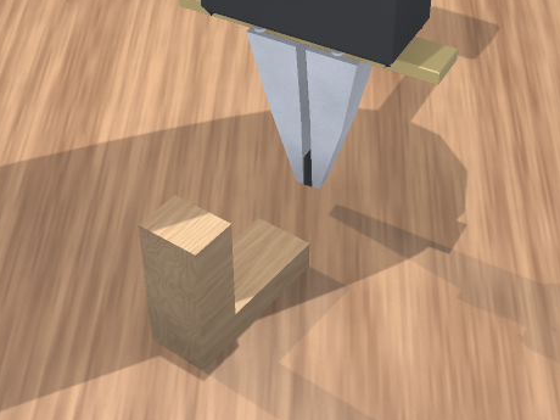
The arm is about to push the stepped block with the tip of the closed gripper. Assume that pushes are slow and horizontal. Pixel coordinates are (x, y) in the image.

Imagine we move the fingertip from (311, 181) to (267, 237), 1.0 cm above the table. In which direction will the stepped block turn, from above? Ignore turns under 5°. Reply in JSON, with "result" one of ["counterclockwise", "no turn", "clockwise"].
{"result": "no turn"}
